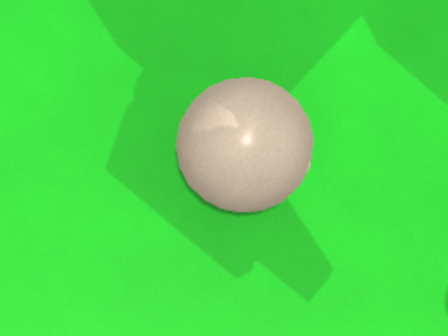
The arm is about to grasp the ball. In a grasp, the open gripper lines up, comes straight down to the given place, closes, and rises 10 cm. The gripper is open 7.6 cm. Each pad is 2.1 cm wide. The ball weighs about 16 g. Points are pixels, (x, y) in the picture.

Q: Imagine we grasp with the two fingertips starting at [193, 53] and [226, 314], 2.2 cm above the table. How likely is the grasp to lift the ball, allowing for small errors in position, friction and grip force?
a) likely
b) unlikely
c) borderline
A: a
